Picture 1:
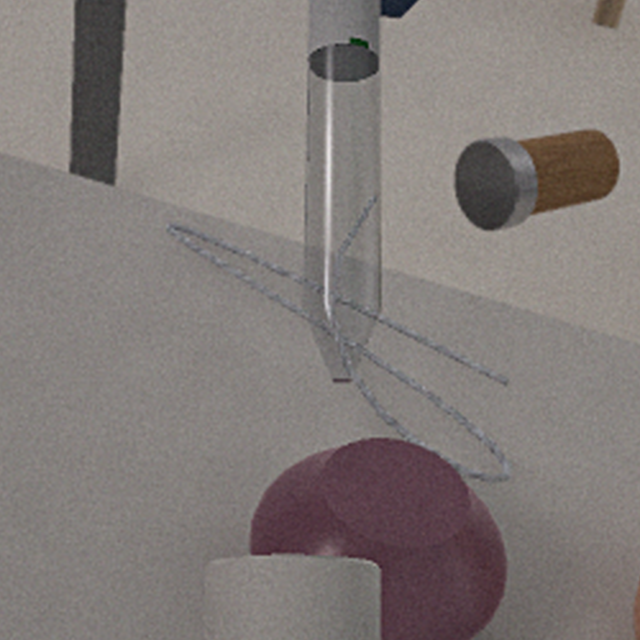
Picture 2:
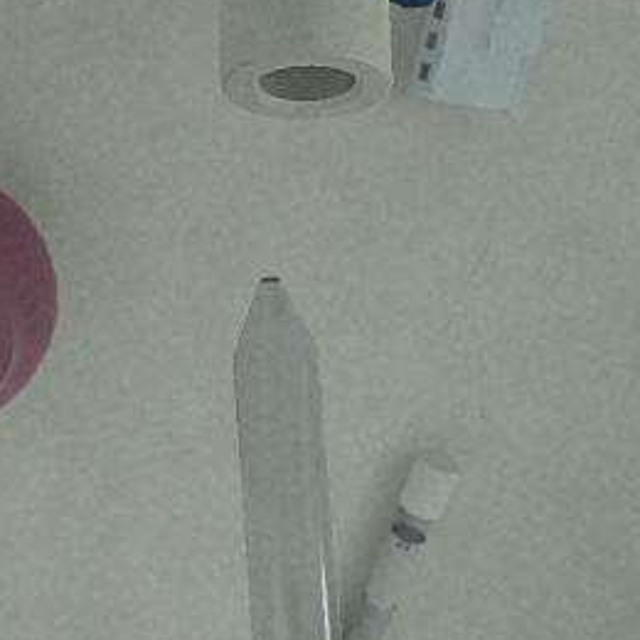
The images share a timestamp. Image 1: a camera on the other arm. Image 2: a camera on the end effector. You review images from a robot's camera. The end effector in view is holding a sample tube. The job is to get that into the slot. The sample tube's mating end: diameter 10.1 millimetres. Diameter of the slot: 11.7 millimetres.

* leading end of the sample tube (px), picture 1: [341, 380]
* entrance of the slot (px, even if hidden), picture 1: [293, 564]
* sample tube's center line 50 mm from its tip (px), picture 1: [344, 34]
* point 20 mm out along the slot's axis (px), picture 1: [296, 400]
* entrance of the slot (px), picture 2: [307, 89]
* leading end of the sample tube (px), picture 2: [270, 279]
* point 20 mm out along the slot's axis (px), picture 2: [315, 256]
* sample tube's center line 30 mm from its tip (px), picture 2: [289, 538]
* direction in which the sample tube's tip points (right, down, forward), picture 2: [-0.08, -1.00, 0.05]
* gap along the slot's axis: 23 mm
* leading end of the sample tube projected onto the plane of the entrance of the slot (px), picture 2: [261, 82]
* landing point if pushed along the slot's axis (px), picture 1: [340, 566]
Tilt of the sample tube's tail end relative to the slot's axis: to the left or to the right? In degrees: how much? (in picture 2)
right, 2°
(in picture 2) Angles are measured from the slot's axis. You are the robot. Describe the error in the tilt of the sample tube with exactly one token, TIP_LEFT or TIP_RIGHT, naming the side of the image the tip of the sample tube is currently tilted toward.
TIP_LEFT
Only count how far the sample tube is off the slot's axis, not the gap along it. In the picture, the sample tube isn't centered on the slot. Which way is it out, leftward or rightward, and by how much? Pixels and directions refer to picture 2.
Leftward, 5 mm
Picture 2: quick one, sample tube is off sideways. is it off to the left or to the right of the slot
to the left
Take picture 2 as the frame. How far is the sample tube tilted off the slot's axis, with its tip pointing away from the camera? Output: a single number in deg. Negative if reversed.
+2
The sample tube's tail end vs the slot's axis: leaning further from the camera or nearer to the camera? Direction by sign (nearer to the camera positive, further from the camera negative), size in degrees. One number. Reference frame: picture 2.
+2
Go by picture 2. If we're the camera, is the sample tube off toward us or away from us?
toward us
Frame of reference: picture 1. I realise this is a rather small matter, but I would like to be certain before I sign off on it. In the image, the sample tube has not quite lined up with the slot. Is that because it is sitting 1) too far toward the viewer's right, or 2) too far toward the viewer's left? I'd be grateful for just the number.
1
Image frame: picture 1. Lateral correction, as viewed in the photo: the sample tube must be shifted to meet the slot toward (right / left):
Left
